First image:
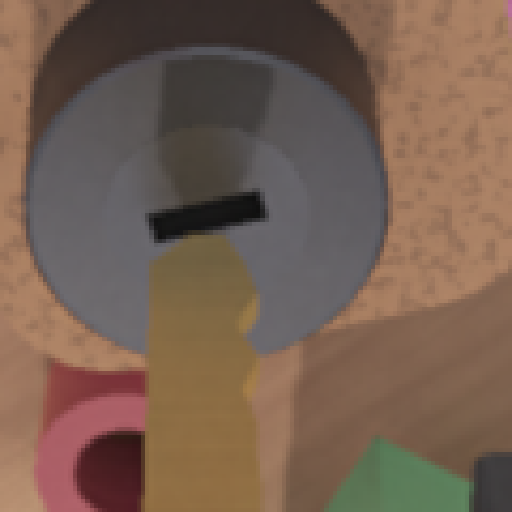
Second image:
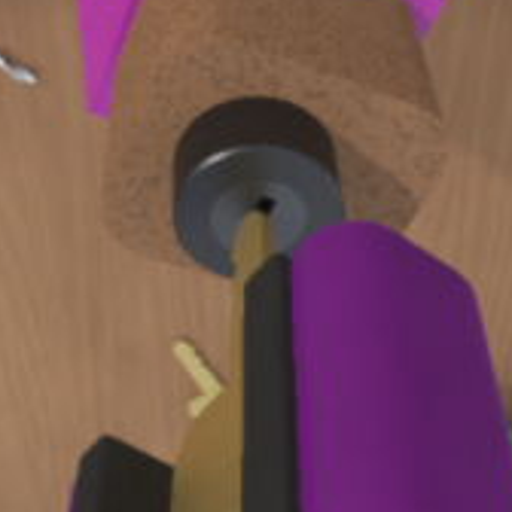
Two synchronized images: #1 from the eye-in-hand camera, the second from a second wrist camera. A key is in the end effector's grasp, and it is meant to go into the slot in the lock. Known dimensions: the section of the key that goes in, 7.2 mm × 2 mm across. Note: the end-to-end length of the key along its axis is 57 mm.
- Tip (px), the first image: (207, 247)
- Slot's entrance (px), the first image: (207, 216)
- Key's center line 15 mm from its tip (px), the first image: (208, 395)
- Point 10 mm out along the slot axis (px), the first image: (210, 301)
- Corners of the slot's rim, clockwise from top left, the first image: (145, 214), (260, 188), (268, 218), (154, 244)
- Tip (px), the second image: (250, 220)
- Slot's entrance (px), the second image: (258, 218)
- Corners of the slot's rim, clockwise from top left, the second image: (261, 195), (277, 200), (255, 241), (240, 236)
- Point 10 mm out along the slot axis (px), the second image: (262, 266)
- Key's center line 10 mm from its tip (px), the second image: (250, 265)
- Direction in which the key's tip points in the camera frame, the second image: [-0.01, -0.65, 0.76]
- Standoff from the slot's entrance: 1.5 mm
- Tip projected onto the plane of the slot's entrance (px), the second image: (250, 214)
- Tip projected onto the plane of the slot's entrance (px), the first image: (207, 235)
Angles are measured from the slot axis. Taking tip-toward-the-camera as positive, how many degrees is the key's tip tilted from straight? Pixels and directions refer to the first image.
4 degrees
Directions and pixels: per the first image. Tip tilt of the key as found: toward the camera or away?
As found, the tip is tilted 4° toward the camera.
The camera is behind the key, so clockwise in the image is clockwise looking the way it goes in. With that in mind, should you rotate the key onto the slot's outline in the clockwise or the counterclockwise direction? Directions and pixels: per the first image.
Rotate it in the counterclockwise direction.
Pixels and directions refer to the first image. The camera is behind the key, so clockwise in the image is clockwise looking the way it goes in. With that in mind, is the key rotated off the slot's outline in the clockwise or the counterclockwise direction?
It's rotated off in the clockwise direction.
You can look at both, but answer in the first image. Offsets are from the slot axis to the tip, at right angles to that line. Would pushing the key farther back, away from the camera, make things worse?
Yes
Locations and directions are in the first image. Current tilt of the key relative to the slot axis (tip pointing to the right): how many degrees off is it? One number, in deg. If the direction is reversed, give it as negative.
1
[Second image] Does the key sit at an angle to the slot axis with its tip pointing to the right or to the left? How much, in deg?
2° right
